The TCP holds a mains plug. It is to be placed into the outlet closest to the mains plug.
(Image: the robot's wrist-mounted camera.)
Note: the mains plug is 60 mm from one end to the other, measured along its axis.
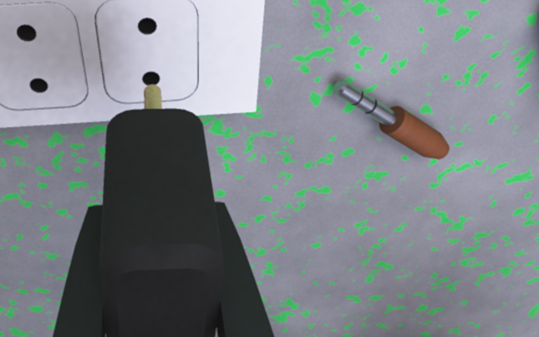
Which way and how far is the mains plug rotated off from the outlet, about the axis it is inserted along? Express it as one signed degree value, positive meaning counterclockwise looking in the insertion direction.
-3°
